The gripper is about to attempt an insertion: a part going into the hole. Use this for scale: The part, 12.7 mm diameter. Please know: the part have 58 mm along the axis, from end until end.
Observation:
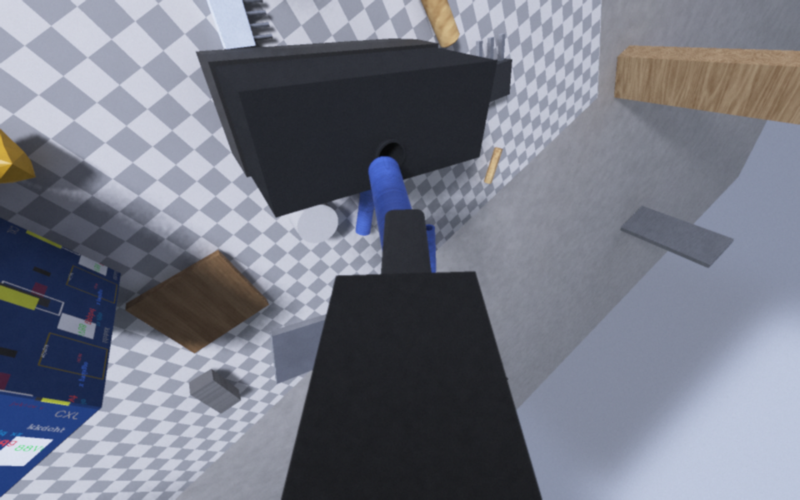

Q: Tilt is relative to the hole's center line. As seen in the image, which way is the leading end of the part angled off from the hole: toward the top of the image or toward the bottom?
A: top

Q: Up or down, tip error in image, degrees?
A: Up 19.3°
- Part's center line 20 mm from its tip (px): (390, 199)
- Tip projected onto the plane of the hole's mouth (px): (371, 161)
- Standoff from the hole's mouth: 10.7 mm

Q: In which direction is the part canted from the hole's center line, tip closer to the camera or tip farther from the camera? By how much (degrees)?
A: Farther, 14.6 deg

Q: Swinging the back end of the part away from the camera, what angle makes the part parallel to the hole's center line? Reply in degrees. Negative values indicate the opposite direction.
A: +14.6
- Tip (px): (384, 170)
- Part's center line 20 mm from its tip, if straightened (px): (411, 191)
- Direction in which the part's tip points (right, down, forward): [-0.16, -0.70, 0.69]

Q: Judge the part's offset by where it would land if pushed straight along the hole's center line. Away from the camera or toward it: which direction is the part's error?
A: Toward the camera.

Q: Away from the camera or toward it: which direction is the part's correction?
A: Away from the camera.
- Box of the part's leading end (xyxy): [368, 156, 399, 184]
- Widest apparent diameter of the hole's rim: 30 px
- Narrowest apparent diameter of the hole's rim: 23 px
